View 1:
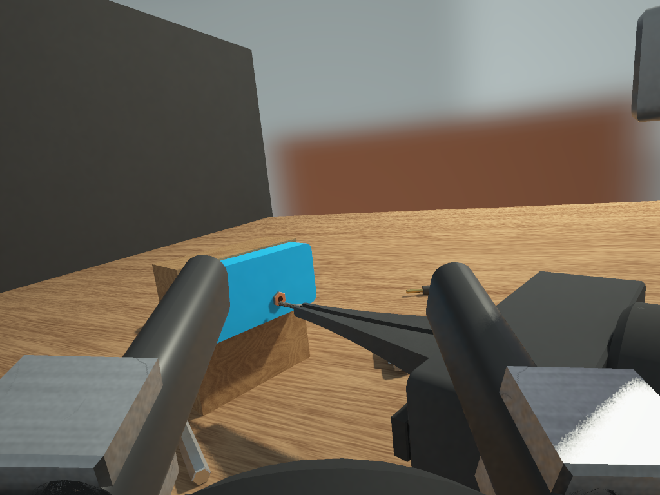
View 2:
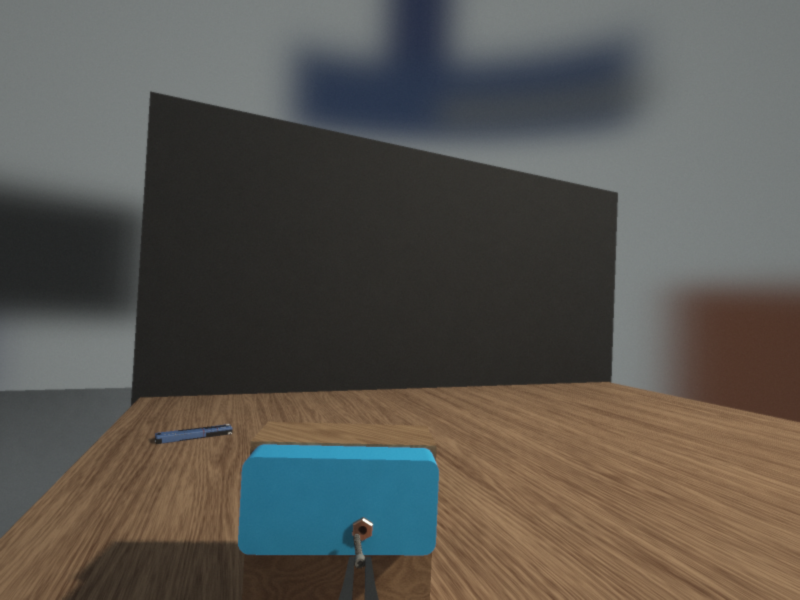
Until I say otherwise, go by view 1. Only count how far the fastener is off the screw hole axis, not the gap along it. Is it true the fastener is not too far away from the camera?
Yes
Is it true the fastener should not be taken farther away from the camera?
No
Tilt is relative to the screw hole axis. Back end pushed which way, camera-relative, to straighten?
Toward the camera.
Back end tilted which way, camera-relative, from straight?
Away from the camera.
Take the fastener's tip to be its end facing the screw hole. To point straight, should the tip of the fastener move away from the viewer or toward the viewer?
away
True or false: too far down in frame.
True
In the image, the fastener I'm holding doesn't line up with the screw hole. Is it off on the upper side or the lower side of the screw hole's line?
lower
